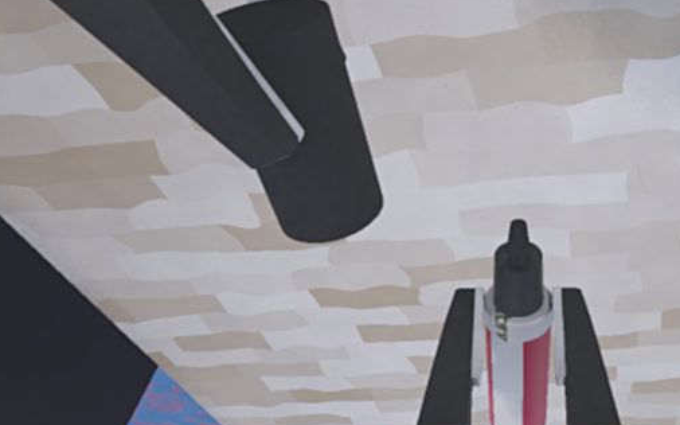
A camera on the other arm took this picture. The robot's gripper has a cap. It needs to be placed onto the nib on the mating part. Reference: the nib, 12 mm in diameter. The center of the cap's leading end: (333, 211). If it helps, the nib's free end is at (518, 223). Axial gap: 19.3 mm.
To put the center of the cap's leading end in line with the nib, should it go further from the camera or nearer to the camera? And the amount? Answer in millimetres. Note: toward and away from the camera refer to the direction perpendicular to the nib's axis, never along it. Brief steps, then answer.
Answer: Leading end at (333, 211), nib at (518, 223)
Gap along the axis ≈ 19.3 mm
Pushed straight on, it lands at (353, 296)
Its miss has a component of 53.8 px nearer to the camera
Scale that way ≈ 3.39 px/mm
Offset = 53.8 / 3.39 = 15.9 mm
Answer: further, 15.9 mm
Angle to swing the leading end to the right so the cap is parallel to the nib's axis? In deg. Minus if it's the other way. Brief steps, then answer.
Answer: Leading end at (333, 211)
30 mm back along its center line: (267, 26)
If it were straight, that would be at (288, 25)
The difference has a component of 21.0 px to the left
At about 8.12 px/mm, that's 21.0 / 8.12 = 2.6 mm
Its tail end leans asin(2.6 / 30) = 5° that way, so its leading end points to the right
Answer: -5
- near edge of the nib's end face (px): (520, 229)
